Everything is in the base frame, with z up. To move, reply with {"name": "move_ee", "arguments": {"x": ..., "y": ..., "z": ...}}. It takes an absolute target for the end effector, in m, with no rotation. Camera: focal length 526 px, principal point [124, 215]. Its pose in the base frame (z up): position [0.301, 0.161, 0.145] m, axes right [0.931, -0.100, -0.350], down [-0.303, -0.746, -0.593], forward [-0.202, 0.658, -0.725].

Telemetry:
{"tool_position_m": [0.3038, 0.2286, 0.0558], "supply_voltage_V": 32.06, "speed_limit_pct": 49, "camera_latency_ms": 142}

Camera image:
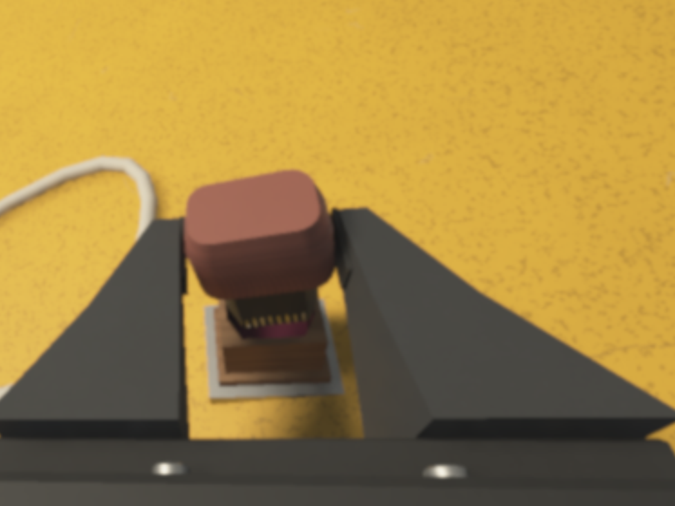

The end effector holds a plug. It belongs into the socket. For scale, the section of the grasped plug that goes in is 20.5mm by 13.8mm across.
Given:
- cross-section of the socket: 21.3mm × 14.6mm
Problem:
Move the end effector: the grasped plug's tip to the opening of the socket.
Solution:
{"name": "move_ee", "arguments": {"x": 0.3022, "y": 0.2304, "z": 0.0467}}
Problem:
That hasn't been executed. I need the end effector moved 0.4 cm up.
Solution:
{"name": "move_ee", "arguments": {"x": 0.3038, "y": 0.2286, "z": 0.0598}}
